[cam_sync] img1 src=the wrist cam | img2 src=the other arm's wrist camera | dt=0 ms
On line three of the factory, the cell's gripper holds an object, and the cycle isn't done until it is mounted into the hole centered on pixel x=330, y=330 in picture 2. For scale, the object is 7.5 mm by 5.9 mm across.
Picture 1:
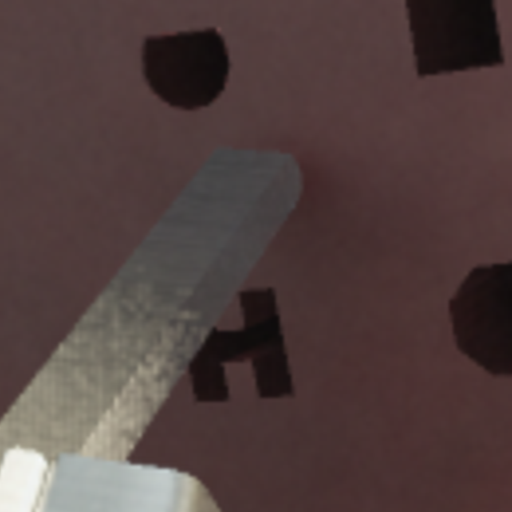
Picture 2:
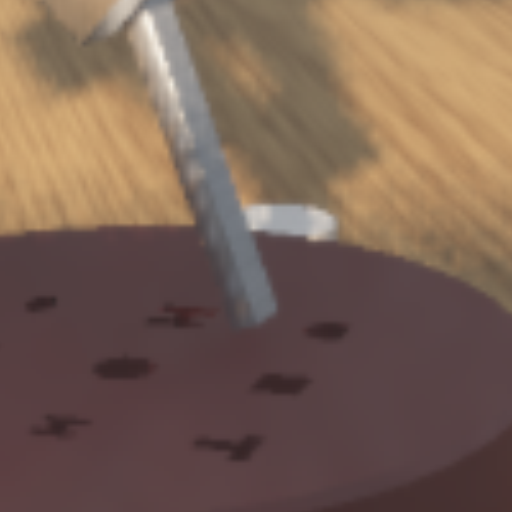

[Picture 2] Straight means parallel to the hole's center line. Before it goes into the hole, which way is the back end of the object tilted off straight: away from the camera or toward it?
The back end is tilted 8.1° away from the camera.
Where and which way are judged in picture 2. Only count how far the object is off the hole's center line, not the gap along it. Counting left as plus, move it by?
-10.9 mm
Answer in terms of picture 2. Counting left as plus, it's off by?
10.9 mm
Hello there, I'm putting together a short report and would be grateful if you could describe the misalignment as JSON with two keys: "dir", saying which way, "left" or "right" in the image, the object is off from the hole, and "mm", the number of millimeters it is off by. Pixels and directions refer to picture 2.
{"dir": "left", "mm": 10.9}
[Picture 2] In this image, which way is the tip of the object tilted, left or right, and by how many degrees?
Right, 18.6 degrees
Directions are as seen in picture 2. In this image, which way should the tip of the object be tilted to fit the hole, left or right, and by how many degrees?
Left, 18.6 degrees
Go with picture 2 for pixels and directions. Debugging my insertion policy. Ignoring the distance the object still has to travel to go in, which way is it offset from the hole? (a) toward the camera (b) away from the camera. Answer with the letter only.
a
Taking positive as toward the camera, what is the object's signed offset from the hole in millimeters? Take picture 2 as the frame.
+2.8 mm
